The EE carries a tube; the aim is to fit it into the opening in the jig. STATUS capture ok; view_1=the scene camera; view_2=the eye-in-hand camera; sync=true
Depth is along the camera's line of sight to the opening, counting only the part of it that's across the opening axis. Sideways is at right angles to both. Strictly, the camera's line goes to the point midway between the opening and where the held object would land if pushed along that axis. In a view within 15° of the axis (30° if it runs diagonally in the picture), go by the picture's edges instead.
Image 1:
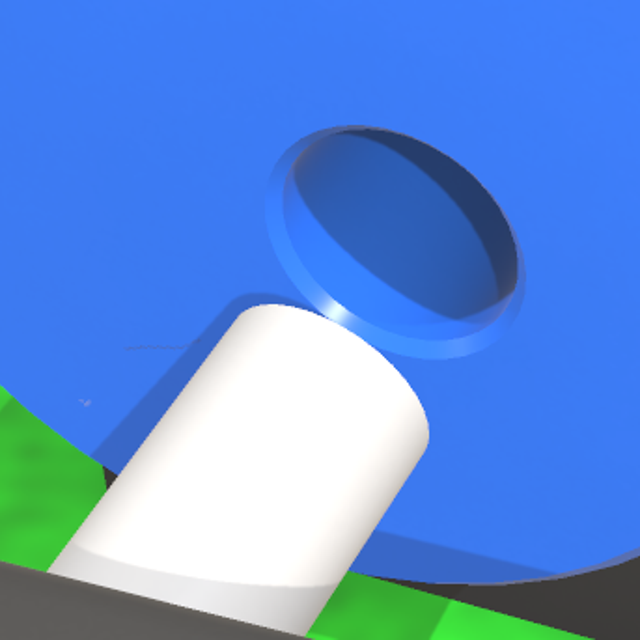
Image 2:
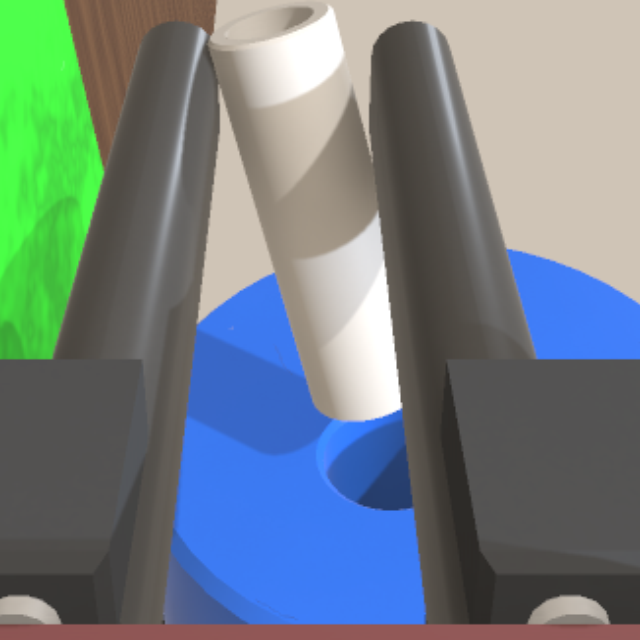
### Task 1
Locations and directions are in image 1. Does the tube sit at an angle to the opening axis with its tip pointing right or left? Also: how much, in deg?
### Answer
Right, 1°
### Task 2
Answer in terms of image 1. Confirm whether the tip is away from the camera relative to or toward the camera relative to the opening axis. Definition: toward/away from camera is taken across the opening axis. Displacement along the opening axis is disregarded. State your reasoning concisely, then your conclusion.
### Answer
Image 1: tip at [328, 387], opening at [392, 245]
Image 2: tip at [368, 383], opening at [389, 452]
Let g be the gap along the axis, d the offset away from image 1's camera, and s the offset to the right in image 1
s ≈ 2.3 mm
In image 1 it looks 12.6 mm out along the axis: 0.71 g + 0.71 d - 0.01 s = 12.6
In image 2 it looks -2.9 mm across the axis (right is positive): -0.89 d - 0.46 s = -2.9
Solving: g = 15.7 mm, d = 2.1 mm
So: Away
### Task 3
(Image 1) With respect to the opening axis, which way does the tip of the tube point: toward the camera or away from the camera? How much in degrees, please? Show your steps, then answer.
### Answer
Tip at [328, 387]
20 mm back along its center line: [196, 575]
If it were straight, that would be at [216, 553]
The difference has a component of 34.4 px away from the camera
At about 7.99 px/mm, that's 34.4 / 7.99 = 4.3 mm
Its rear end leans asin(4.3 / 20) = 12° that way, so its tip points toward the camera
So: Toward, 12°
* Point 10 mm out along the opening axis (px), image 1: [344, 314]
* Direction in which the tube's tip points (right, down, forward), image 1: [0.49, -0.62, 0.62]
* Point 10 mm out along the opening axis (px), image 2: [387, 406]
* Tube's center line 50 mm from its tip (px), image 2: [290, 101]
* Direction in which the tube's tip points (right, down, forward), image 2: [0.25, 0.92, 0.29]
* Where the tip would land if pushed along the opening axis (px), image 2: [373, 457]
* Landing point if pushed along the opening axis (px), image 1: [404, 273]
